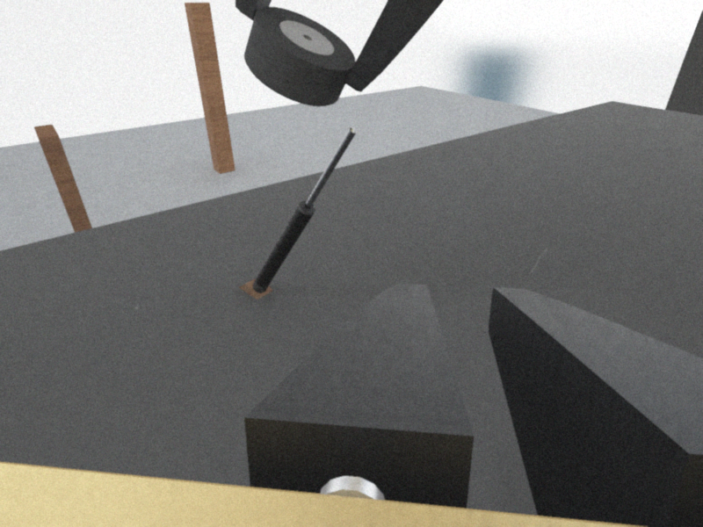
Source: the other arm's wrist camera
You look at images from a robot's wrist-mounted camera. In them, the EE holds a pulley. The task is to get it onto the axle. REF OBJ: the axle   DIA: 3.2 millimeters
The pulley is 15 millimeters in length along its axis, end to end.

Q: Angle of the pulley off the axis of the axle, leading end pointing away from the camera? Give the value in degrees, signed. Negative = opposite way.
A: -9

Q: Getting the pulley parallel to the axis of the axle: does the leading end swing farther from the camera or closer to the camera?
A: Farther

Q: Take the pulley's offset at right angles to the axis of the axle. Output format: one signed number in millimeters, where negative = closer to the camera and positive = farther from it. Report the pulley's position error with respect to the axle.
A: 6

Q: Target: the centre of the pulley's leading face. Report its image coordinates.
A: (293, 76)

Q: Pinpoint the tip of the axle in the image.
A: (354, 128)

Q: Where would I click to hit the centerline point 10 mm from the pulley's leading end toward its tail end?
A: (302, 50)

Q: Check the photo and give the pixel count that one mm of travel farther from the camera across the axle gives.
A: 1.6

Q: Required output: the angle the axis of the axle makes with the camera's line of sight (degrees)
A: 55

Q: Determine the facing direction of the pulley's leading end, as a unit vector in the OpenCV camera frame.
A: [-0.43, 0.61, 0.67]

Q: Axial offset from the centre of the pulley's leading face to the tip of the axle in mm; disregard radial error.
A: 3 mm

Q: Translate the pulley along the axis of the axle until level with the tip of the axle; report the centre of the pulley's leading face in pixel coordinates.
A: (290, 82)
